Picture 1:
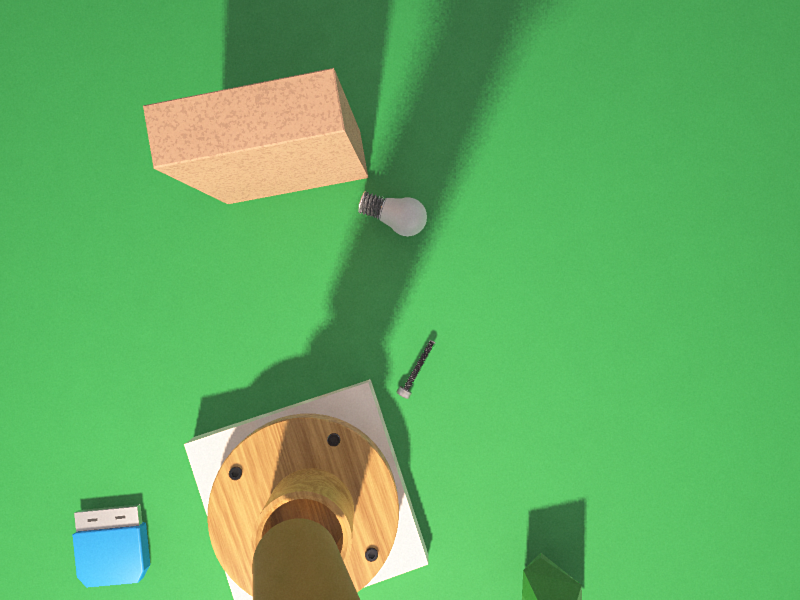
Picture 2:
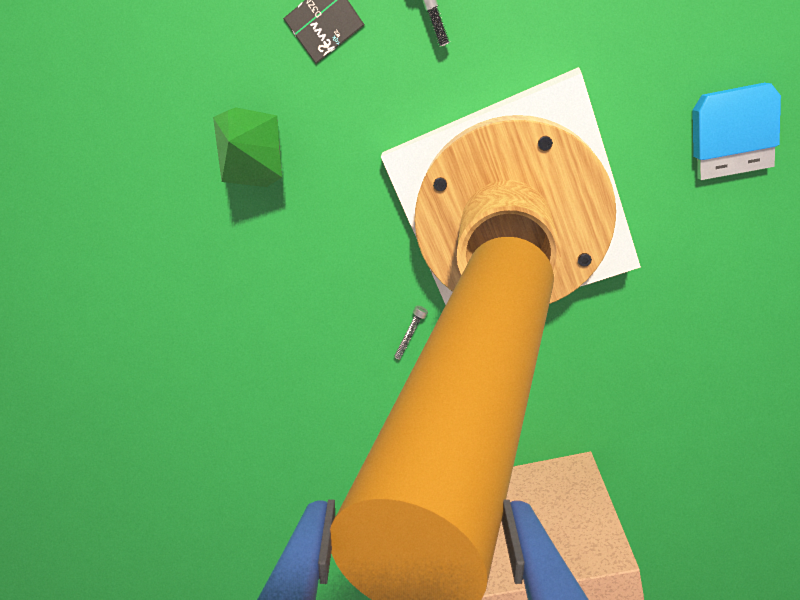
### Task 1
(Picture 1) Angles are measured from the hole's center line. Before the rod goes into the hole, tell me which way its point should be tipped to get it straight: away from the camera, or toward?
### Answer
Toward

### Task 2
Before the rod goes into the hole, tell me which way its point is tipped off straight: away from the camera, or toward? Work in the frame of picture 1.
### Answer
Away

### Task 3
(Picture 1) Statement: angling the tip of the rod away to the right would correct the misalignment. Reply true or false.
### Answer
true
